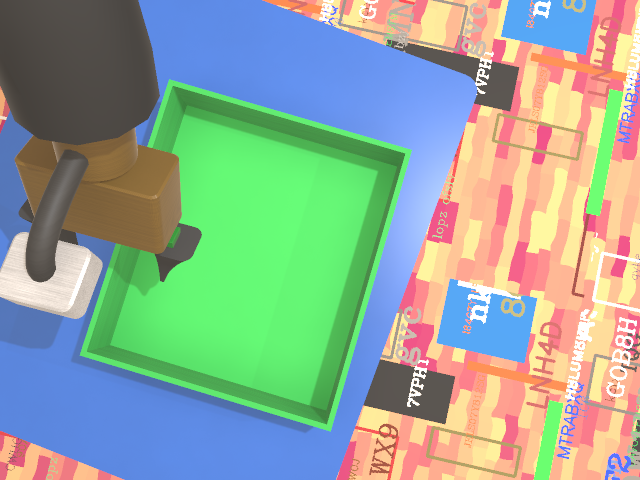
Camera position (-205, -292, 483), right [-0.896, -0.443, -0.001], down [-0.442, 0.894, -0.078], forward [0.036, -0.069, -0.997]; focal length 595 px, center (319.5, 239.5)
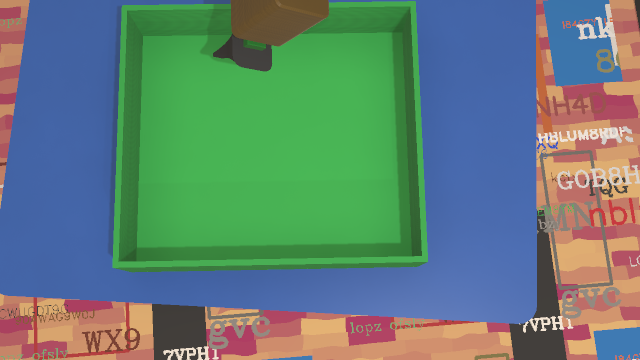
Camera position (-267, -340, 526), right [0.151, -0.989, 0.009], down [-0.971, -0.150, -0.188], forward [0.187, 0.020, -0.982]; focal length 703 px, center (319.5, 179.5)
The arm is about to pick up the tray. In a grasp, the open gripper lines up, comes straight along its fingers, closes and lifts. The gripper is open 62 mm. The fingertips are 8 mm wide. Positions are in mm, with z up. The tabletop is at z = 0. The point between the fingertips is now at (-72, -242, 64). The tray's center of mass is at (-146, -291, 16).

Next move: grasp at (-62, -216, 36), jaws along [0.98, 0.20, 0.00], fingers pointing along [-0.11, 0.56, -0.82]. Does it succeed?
Yes
